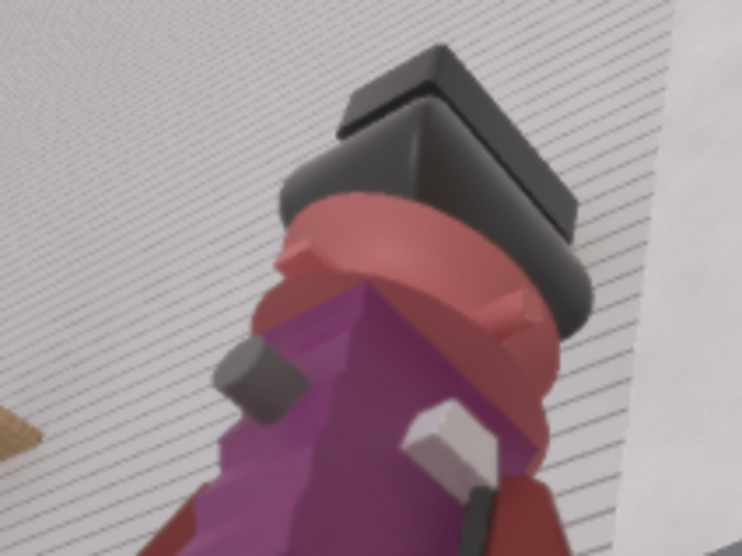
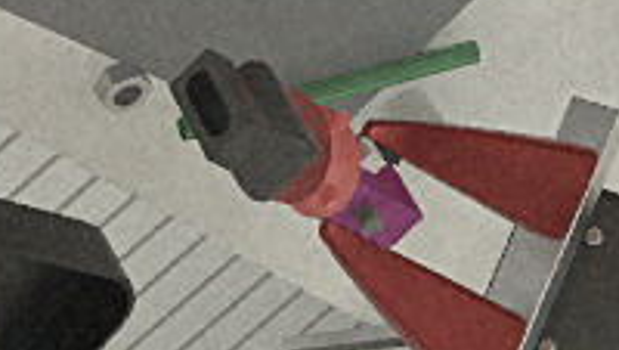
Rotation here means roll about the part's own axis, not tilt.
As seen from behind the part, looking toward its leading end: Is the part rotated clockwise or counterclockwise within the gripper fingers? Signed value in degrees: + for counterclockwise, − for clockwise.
31
